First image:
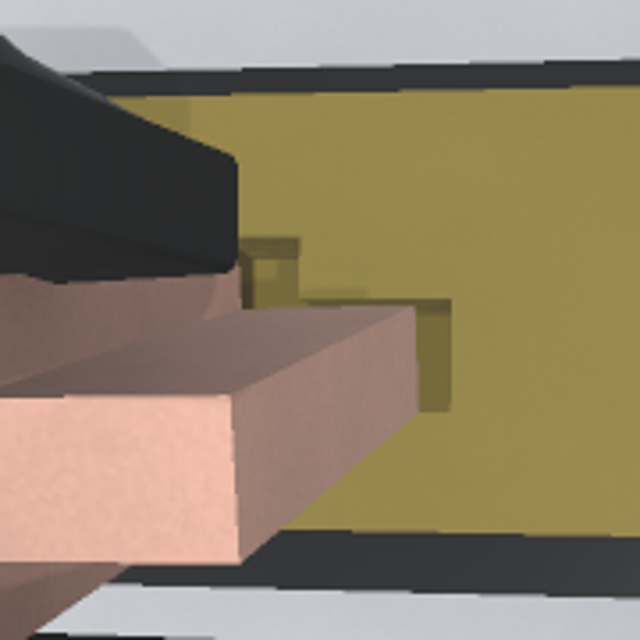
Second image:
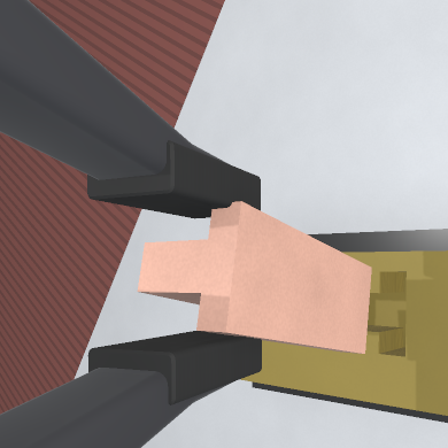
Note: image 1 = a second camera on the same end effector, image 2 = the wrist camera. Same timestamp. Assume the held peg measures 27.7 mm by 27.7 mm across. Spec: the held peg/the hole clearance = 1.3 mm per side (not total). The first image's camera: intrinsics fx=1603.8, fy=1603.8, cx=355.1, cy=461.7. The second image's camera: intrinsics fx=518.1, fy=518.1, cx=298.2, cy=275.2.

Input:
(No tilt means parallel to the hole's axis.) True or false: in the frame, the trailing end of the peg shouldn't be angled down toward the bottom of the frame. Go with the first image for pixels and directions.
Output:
True

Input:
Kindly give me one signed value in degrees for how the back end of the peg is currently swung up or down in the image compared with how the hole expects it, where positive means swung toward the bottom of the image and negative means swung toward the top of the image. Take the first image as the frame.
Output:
+10.8°

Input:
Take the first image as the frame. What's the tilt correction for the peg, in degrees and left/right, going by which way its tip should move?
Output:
4.0° left

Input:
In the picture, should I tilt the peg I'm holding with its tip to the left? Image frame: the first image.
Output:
Yes

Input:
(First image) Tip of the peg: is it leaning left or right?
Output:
Right.

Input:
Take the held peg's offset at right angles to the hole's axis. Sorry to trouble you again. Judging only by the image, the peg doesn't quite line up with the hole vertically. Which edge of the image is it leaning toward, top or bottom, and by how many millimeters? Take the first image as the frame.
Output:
Bottom, 2.5 mm

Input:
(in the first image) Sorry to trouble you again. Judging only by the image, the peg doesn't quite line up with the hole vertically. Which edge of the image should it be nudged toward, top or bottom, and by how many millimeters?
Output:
Top, 2.5 mm
